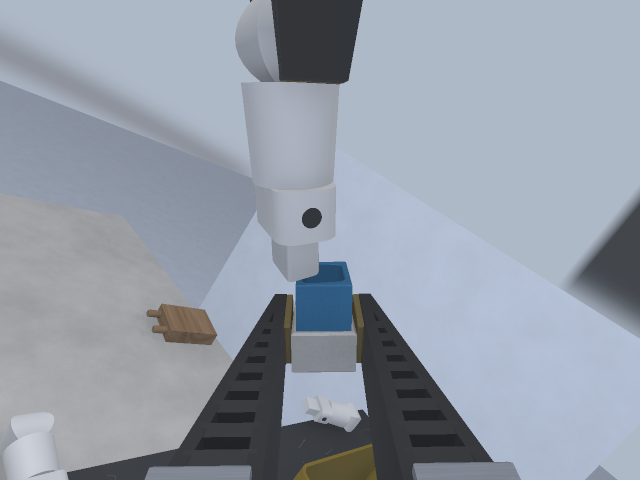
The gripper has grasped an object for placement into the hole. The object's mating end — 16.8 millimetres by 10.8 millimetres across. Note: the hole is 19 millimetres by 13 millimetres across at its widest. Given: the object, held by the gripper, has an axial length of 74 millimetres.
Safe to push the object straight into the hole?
No. Swing the object's back end 8 degrees away from the viewer, pivoting on its leading end. Turn it 22 degrees clockwise, as seen from its back end. Move the object 9 mm to the right and 2 mm away from the viewer. Then push it straight in.
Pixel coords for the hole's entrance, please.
[323, 272]
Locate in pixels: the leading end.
[295, 268]
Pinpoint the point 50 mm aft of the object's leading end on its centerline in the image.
[291, 98]
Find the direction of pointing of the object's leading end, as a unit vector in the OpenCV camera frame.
[0.00, 0.92, 0.38]
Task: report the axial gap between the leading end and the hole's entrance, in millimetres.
2 mm
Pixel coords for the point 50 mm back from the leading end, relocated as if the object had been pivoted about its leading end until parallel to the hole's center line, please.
[293, 99]
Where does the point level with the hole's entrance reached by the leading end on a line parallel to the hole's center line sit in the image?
[295, 274]
